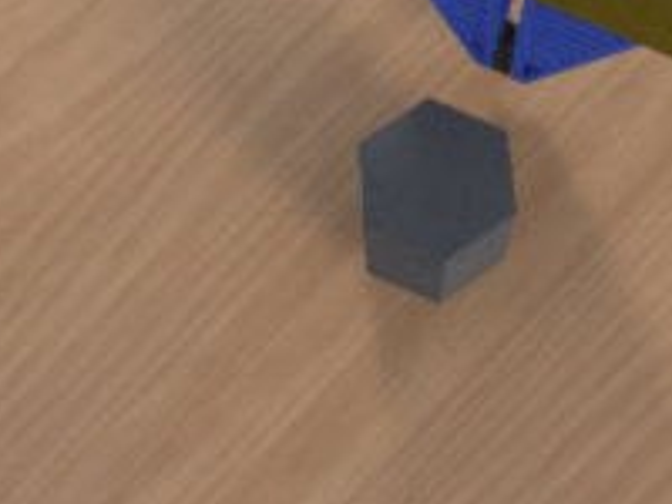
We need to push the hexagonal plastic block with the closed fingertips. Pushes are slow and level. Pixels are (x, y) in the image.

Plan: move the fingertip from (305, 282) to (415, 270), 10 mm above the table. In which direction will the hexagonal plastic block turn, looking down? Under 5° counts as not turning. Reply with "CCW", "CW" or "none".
CCW

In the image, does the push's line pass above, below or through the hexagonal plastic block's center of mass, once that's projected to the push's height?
Below it

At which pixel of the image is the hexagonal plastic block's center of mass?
(434, 204)

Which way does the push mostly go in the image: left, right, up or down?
right
